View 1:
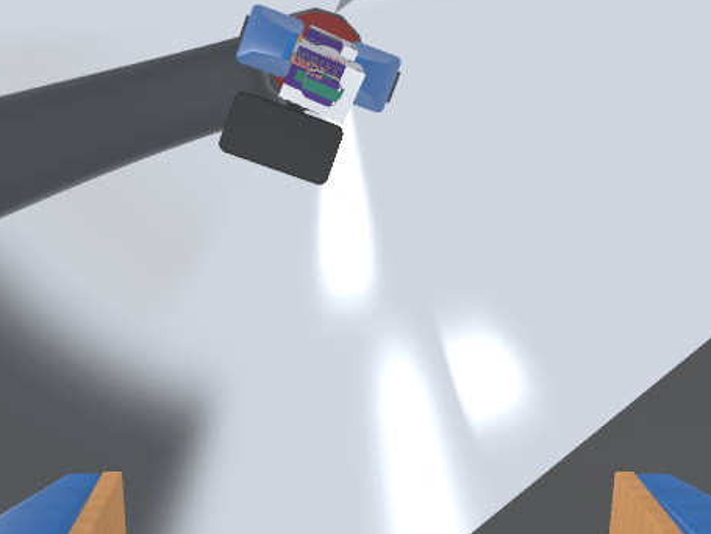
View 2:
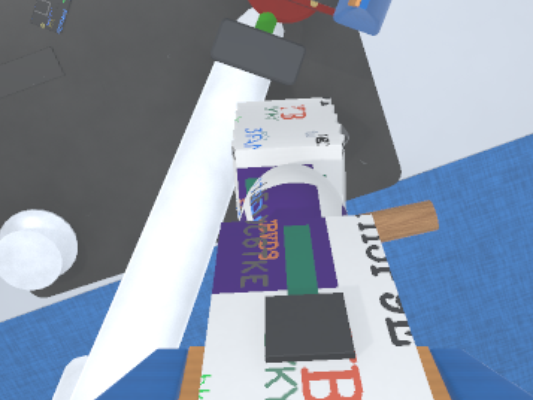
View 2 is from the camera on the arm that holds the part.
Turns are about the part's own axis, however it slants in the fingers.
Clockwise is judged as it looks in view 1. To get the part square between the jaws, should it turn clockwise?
no
